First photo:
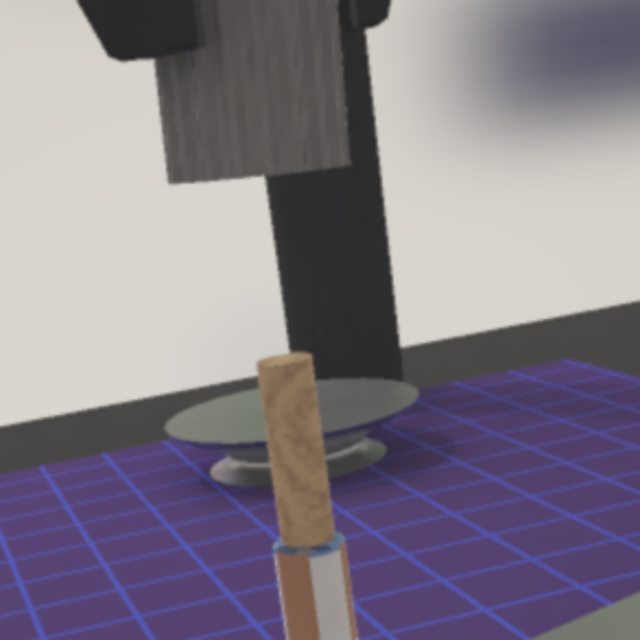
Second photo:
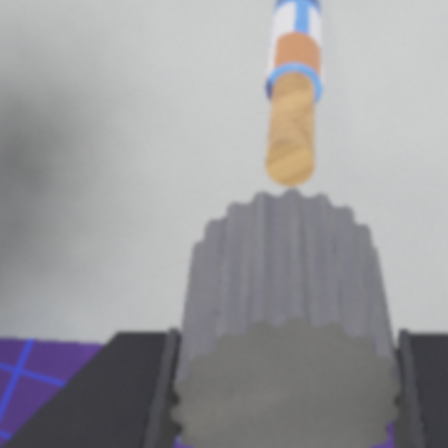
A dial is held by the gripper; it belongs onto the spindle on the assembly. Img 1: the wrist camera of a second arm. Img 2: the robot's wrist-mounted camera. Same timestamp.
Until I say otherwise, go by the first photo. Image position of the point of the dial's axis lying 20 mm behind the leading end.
[242, 8]
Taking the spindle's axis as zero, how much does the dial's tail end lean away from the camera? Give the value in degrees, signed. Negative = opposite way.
1
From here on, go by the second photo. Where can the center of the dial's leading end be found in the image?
[285, 267]
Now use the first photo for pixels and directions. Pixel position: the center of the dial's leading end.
[258, 174]
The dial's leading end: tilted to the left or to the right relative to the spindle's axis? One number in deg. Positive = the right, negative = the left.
-2
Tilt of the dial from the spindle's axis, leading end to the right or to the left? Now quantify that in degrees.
left, 2 deg
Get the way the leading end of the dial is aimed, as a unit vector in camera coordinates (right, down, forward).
[0.11, 0.96, 0.27]
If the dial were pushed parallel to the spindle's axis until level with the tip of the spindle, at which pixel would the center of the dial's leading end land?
[284, 359]
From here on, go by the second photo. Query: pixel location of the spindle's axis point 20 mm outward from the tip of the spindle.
[286, 247]
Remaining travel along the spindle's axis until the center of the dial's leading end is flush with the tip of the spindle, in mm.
24 mm
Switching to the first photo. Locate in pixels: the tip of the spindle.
[283, 359]
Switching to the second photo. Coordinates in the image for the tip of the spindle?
[290, 165]
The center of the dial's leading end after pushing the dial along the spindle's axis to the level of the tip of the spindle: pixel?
[290, 165]
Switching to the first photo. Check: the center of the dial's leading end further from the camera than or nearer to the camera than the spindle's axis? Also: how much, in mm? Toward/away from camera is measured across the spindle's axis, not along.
0 mm
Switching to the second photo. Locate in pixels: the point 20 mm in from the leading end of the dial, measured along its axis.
[288, 392]
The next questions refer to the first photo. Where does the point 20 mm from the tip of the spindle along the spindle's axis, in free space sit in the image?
[262, 205]
